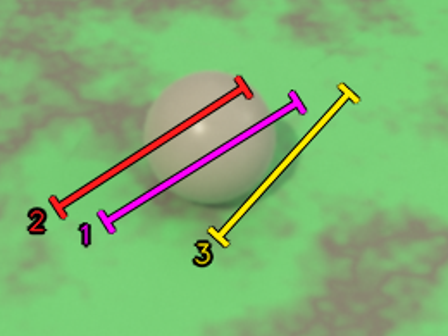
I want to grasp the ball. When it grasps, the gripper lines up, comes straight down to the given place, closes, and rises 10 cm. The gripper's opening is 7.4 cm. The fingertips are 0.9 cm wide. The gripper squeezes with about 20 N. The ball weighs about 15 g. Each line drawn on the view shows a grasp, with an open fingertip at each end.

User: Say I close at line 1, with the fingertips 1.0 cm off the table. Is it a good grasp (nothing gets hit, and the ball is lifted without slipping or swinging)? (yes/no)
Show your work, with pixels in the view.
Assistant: Open fingertips: (106, 221) and (297, 102)
Way in: clear.
The fingers overlap it by 2.6 cm from their tips.
Width at the pads: 3.6 cm
Once gripped, the pads press on it head-on.
Weight: about 15 g
Center of mass: (210, 136), 0.0 cm horizontally from the middle of where it's gripped
The pads can hold that.
Answer: yes
